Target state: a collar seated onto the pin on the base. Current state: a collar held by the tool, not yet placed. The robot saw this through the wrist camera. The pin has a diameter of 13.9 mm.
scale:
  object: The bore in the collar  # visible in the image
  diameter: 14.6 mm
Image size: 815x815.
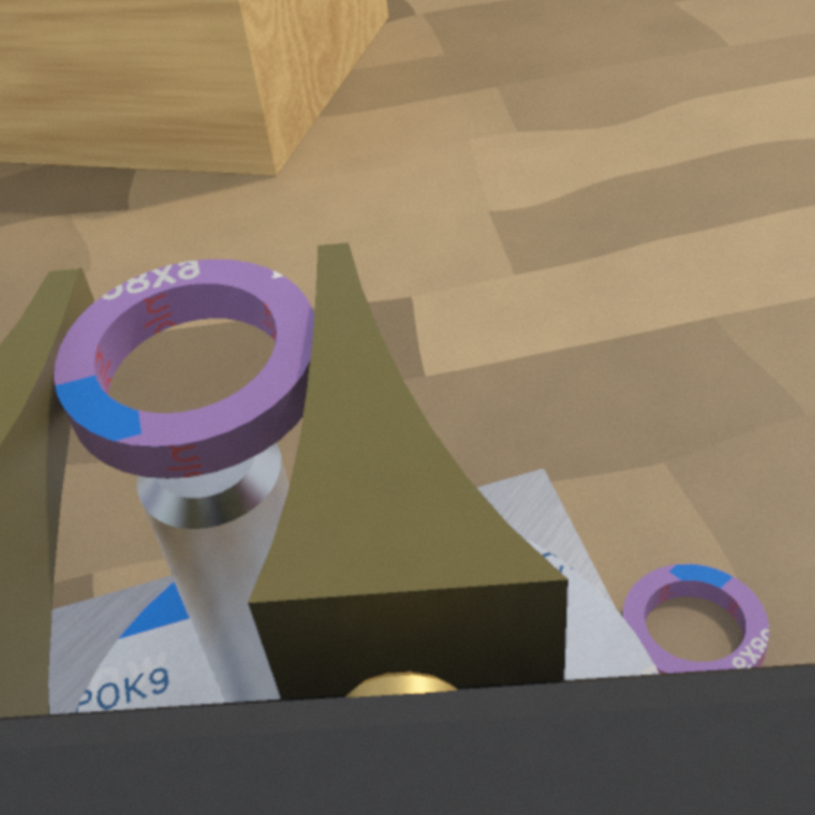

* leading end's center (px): (196, 379)
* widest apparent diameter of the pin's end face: 107 px
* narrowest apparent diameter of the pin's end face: 77 px
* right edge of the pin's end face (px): (254, 438)
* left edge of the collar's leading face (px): (71, 421)
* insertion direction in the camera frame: [0.12, 0.73, 0.68]
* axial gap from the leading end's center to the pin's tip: 15 mm
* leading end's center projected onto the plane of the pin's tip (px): (232, 491)
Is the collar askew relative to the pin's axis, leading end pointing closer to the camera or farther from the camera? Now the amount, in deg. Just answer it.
farther, 1°
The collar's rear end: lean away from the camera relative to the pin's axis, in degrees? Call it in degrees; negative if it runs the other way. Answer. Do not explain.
-1
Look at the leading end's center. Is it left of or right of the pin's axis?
right
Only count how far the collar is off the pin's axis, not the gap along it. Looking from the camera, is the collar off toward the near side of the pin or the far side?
Near side
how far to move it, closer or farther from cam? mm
farther, 5 mm
